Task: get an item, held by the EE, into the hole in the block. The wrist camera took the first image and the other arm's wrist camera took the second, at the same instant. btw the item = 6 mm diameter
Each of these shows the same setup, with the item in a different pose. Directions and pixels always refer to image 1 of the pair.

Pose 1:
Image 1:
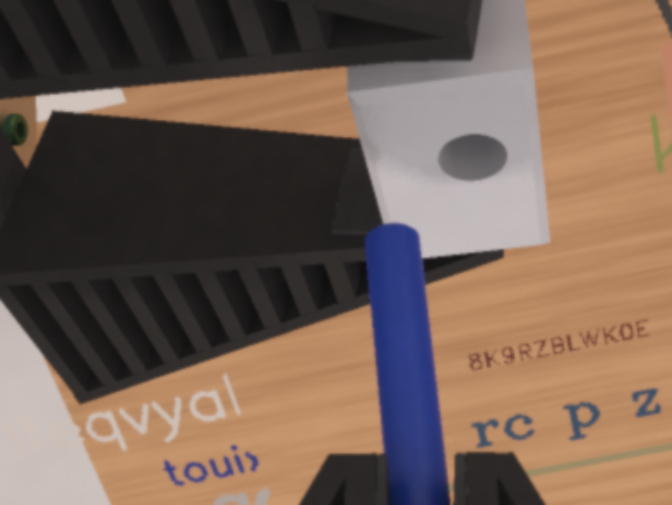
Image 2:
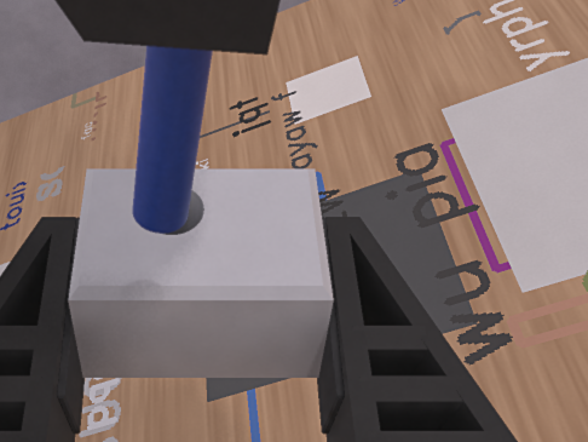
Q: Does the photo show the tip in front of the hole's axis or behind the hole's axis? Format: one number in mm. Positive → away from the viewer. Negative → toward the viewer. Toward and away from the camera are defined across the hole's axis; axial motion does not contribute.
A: +0.2
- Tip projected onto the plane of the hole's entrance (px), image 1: [390, 163]

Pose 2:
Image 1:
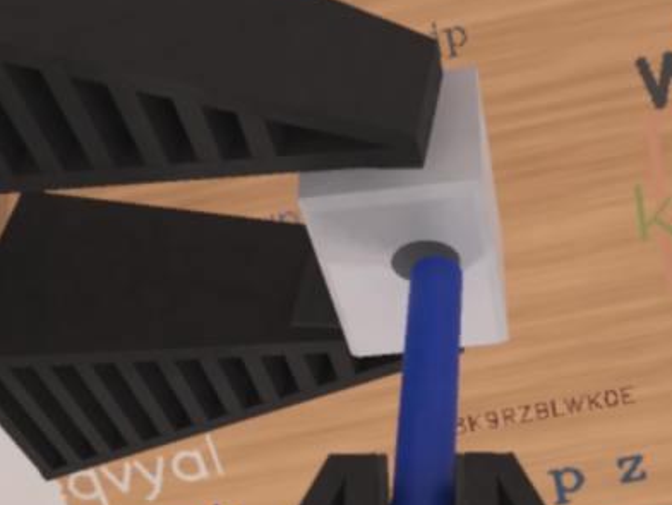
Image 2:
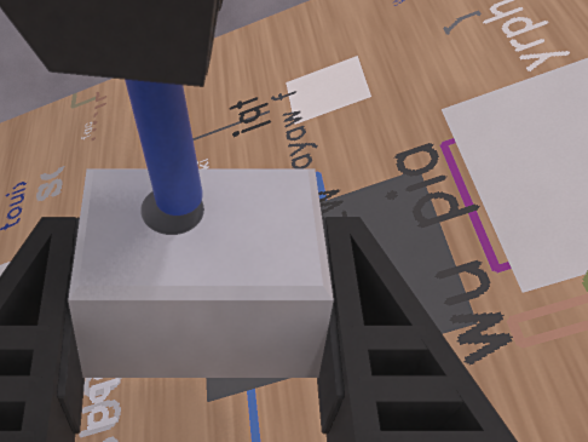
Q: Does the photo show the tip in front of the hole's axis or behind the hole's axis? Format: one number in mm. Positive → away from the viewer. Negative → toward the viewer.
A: +0.7
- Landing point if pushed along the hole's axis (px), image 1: [436, 266]
